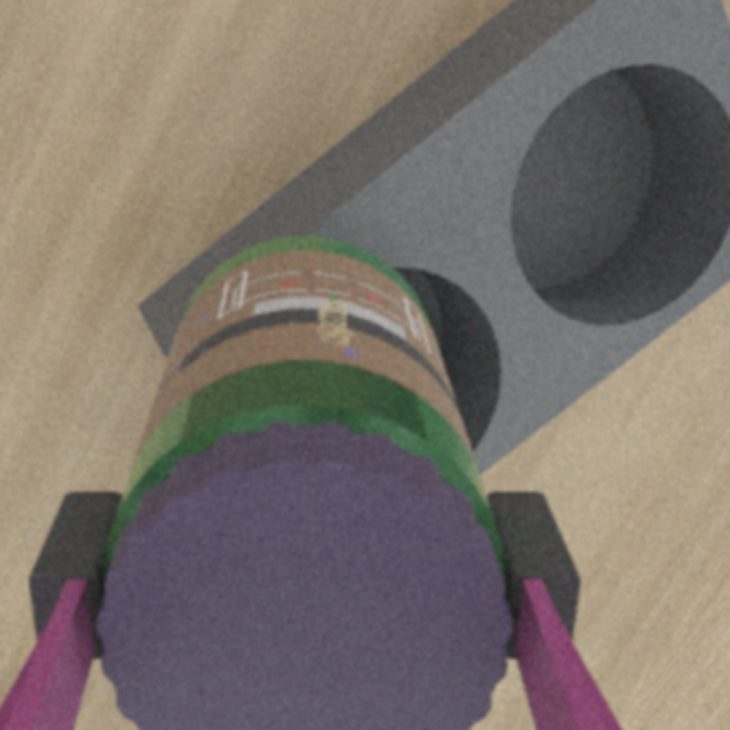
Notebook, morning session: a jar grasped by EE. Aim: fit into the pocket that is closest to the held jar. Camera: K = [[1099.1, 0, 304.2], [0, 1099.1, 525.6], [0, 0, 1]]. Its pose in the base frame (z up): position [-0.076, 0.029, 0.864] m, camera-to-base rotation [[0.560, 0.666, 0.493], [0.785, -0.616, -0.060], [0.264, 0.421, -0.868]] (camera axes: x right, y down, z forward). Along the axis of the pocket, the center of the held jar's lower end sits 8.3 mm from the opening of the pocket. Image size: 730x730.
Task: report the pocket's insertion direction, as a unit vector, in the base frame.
[0.00, 0.00, -1.00]
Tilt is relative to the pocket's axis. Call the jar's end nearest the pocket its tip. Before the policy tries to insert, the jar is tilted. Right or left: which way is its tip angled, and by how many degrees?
Right, 15 degrees
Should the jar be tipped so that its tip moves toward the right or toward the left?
Its tip should move toward the left.
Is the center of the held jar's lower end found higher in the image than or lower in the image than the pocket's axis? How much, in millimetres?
Higher, 11.0 mm
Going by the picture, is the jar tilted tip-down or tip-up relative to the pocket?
tip-up
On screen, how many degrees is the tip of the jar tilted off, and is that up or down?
2°, up
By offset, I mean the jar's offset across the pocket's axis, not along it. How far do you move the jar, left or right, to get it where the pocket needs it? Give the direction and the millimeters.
21.9 mm right
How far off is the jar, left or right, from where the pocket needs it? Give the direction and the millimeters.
21.9 mm left
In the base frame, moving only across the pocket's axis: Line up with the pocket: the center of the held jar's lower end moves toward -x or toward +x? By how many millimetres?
+x, 21.7 mm
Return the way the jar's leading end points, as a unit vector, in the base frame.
[0.12, 0.24, -0.96]
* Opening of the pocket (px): (386, 392)
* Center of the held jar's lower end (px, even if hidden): (304, 364)
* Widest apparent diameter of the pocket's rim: 252 px
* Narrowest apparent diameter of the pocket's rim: 222 px
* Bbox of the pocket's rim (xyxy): [264, 267, 500, 505]
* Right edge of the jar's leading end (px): (425, 365)
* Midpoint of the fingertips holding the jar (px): (304, 531)
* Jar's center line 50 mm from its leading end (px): (304, 459)
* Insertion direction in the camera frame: [-0.26, -0.42, 0.87]
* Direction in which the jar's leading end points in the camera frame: [0.00, -0.47, 0.88]
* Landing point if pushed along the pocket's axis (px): (294, 353)
